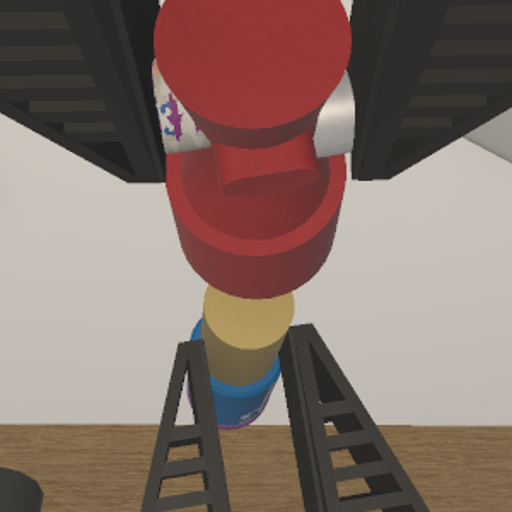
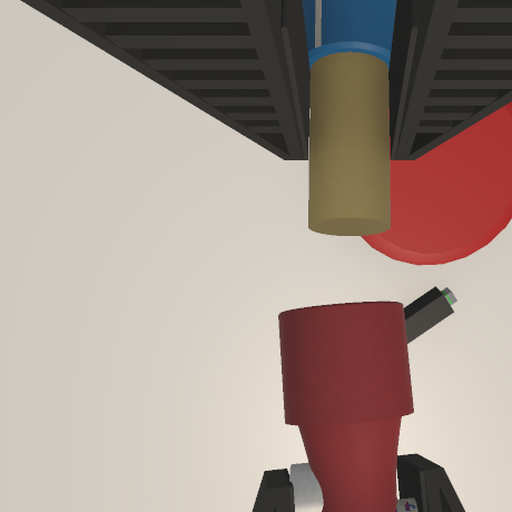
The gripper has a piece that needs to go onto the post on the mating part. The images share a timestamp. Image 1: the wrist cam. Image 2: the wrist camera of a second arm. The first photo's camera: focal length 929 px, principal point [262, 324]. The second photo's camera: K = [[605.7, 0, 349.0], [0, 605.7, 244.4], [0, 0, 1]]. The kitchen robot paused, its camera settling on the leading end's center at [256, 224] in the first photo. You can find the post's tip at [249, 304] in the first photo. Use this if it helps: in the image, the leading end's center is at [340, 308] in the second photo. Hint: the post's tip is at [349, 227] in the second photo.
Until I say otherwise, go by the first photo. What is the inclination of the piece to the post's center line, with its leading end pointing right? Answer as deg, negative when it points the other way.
5

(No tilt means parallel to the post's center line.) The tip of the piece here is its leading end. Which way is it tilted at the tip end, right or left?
right
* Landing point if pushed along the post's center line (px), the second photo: [341, 237]
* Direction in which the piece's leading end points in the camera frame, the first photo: [0.00, 0.26, 0.97]

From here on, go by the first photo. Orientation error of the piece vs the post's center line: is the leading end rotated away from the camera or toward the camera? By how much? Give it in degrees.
Away, 1°

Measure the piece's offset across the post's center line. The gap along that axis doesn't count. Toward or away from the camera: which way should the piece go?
Toward the camera

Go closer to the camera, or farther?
Closer.
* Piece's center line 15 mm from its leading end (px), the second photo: [349, 415]
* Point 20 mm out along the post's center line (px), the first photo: [262, 251]
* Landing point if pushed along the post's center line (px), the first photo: [250, 254]
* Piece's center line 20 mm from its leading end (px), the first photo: [255, 148]
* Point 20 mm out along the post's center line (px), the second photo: [349, 376]
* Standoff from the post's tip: 11 mm
